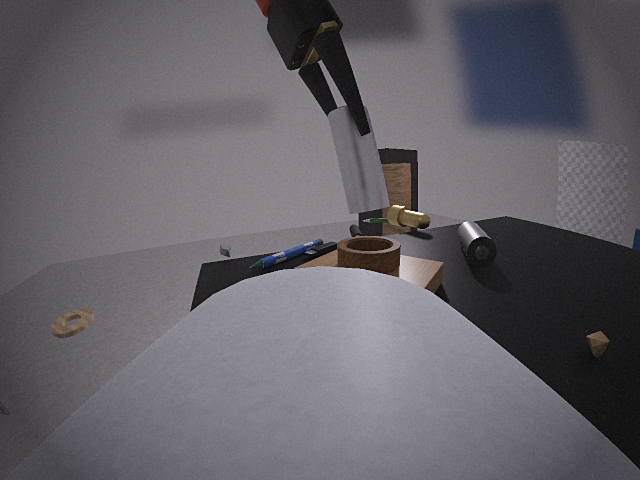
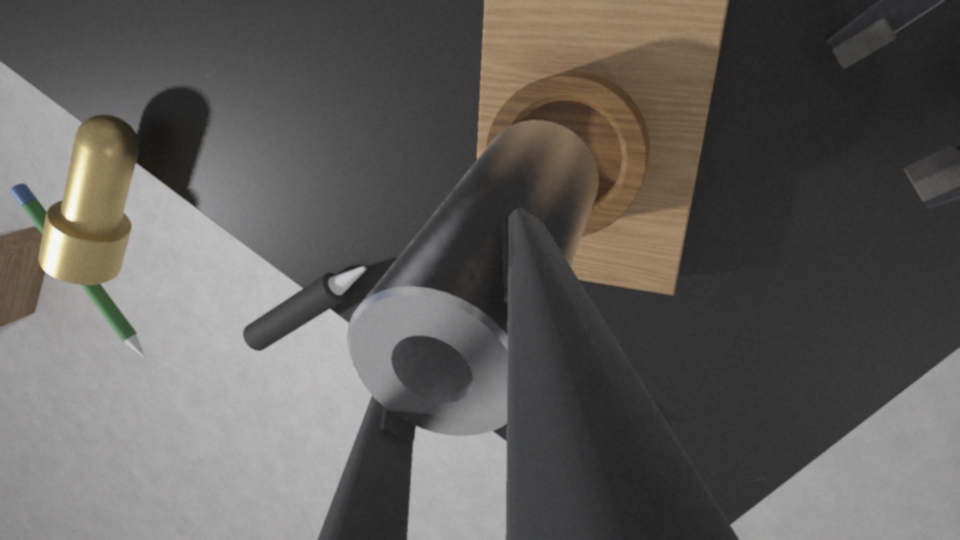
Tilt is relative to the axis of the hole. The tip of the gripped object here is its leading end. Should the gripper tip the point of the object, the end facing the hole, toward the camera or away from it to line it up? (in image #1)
Away from it

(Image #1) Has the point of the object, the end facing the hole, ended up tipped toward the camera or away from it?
Toward the camera

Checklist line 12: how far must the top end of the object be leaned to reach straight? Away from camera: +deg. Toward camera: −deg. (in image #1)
-5°

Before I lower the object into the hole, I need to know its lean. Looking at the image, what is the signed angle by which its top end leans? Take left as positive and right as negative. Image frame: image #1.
10°

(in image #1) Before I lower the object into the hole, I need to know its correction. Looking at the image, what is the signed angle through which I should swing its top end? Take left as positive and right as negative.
-10°

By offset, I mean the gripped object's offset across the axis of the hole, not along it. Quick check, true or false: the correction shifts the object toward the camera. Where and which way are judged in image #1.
True

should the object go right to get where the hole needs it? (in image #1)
no
